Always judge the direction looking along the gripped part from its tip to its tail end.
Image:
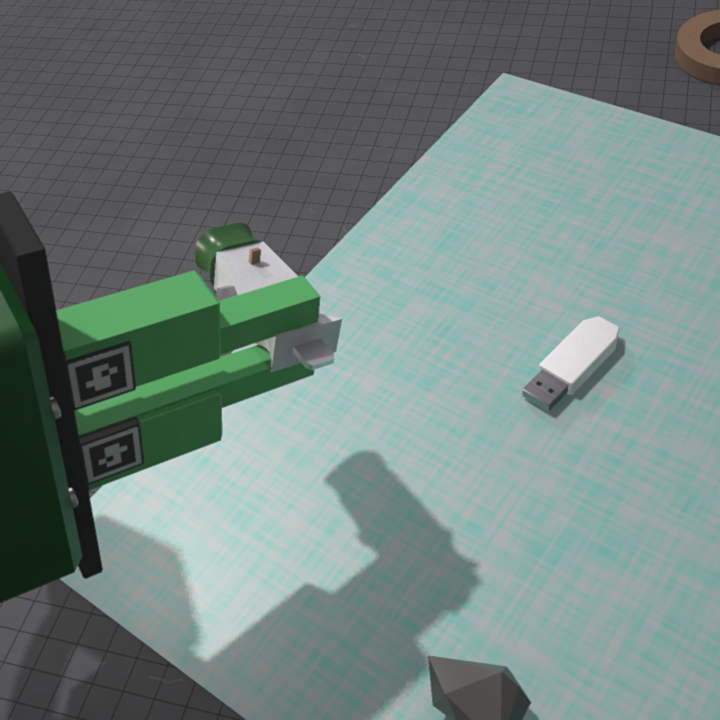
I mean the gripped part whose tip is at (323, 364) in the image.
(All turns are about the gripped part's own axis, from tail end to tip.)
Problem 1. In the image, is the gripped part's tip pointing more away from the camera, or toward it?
Toward
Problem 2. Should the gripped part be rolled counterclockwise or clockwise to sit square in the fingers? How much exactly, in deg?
Counterclockwise, 5°
